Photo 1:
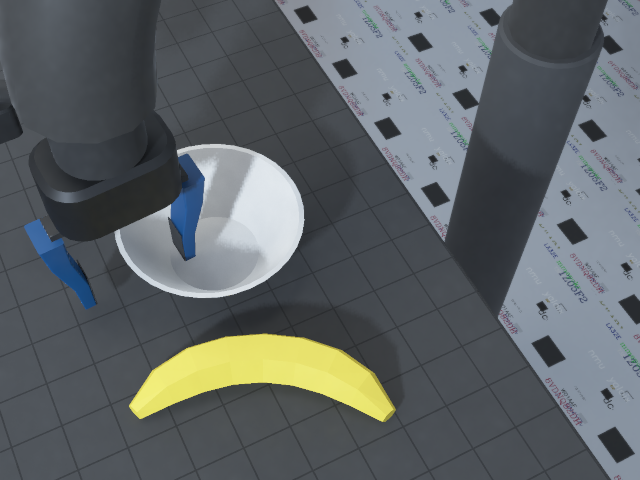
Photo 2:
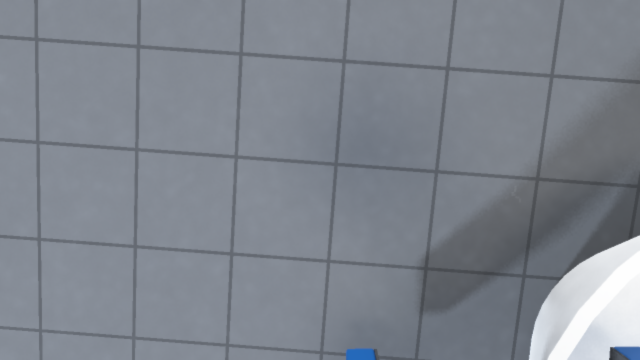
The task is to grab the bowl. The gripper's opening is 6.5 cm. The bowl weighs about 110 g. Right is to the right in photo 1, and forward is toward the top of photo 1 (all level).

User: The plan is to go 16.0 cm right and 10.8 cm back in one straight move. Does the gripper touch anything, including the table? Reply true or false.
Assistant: true
